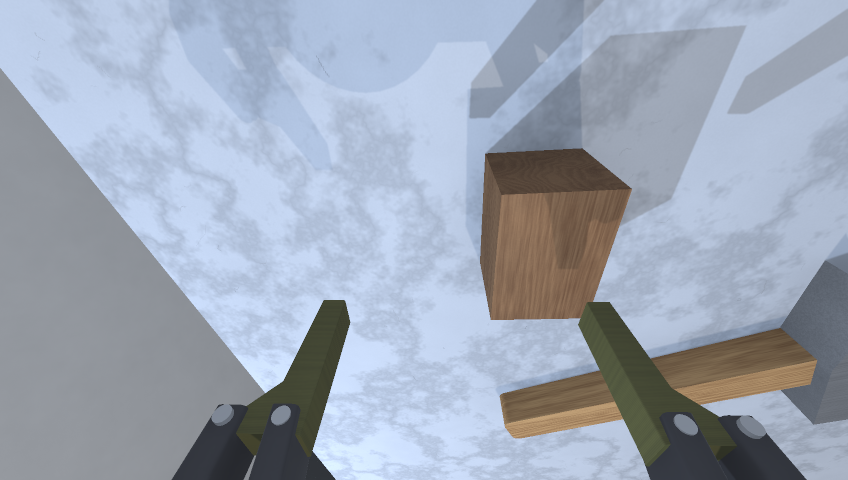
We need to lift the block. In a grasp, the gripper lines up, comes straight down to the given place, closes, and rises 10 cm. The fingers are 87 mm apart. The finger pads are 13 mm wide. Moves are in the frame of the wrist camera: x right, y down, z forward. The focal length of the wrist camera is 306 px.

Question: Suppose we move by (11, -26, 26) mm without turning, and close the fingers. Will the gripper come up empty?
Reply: Yes.
